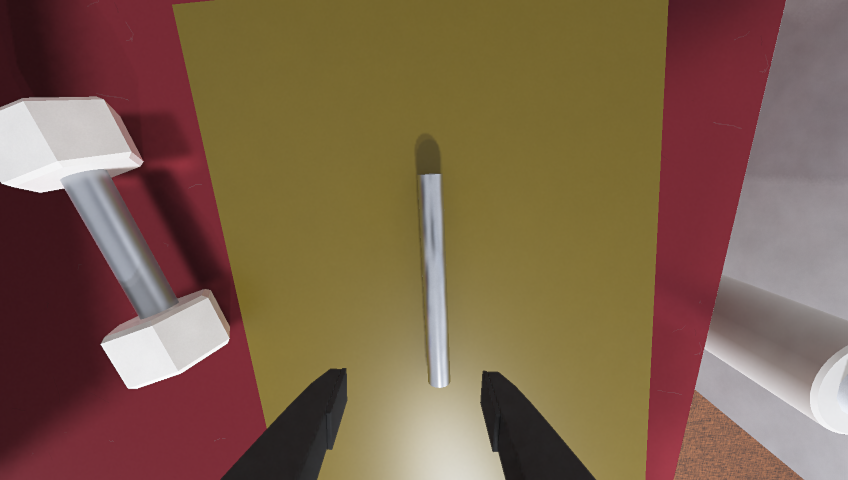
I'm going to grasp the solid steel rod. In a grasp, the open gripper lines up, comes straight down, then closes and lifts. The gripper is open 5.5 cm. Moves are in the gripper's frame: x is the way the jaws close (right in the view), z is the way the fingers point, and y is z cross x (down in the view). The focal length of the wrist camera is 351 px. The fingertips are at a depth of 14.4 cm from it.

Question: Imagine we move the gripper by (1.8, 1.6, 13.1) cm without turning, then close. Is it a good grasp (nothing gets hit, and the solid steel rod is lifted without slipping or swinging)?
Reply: Yes

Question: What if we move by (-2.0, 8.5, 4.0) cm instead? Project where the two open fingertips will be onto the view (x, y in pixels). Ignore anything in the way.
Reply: (328, 471) and (424, 472)

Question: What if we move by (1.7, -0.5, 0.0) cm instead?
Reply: (387, 372) and (522, 375)

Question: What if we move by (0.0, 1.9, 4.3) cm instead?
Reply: (363, 366) and (465, 368)
